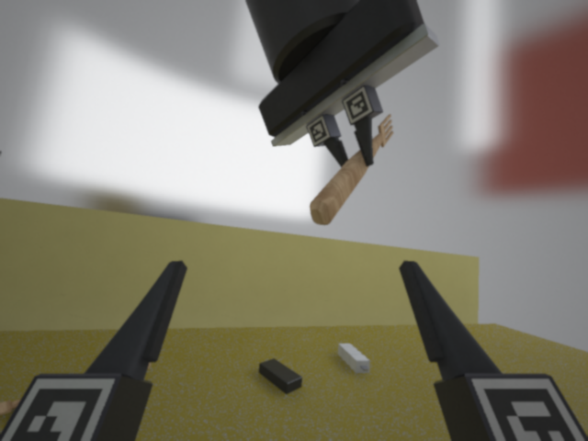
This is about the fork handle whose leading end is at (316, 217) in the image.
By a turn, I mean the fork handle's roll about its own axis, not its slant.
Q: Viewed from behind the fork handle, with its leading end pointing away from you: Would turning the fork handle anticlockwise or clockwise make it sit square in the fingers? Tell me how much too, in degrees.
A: clockwise, 17°
